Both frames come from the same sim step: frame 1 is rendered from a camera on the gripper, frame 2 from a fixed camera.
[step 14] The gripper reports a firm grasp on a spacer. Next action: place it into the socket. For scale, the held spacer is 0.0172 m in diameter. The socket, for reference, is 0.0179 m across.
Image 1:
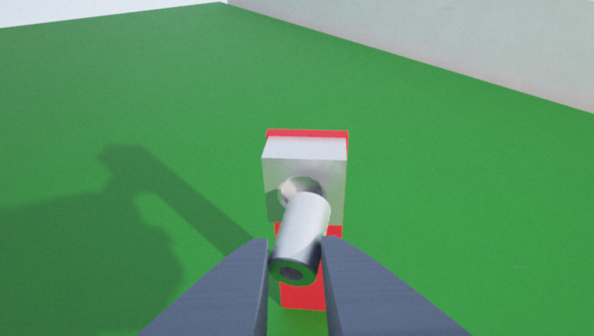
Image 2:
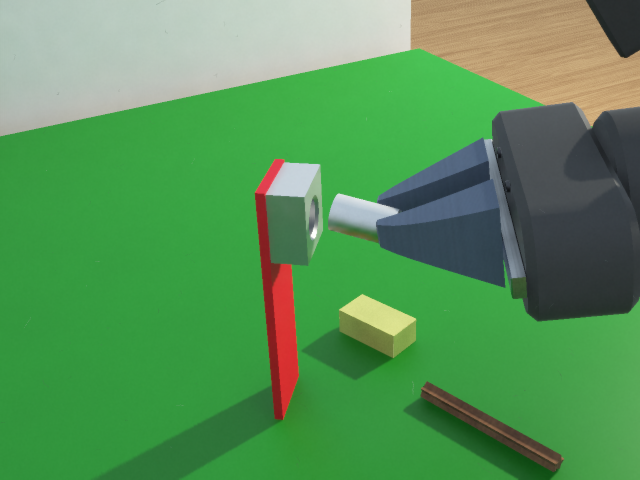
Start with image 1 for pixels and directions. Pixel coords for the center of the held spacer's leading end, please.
(309, 207)

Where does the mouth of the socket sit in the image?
(301, 195)

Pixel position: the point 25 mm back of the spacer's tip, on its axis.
(294, 261)

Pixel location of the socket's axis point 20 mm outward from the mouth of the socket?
(296, 230)

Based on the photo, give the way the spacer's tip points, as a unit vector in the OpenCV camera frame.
[0.23, -0.66, 0.71]

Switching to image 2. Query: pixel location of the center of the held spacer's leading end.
(334, 211)

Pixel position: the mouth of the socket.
(314, 217)

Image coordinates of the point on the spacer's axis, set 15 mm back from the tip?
(365, 220)

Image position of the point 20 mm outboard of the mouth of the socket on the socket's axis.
(357, 220)

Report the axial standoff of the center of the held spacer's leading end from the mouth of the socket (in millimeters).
8.7 mm

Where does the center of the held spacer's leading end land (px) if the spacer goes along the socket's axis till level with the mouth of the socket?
(315, 210)

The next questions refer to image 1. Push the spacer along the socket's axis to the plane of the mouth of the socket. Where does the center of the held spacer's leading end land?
(310, 193)

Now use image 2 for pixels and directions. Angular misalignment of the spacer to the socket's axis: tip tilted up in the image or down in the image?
Up

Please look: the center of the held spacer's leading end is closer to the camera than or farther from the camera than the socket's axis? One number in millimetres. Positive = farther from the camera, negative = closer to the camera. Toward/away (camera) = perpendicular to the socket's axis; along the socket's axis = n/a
2.6

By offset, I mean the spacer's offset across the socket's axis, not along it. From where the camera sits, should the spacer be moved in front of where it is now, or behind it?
in front
